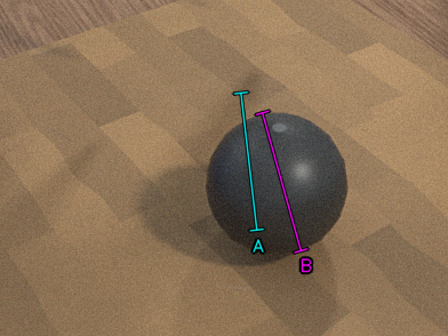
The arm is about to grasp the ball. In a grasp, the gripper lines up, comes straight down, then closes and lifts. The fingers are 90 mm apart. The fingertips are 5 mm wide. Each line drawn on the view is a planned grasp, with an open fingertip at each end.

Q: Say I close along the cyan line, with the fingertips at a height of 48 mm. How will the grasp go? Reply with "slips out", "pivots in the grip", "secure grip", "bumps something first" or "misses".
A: slips out
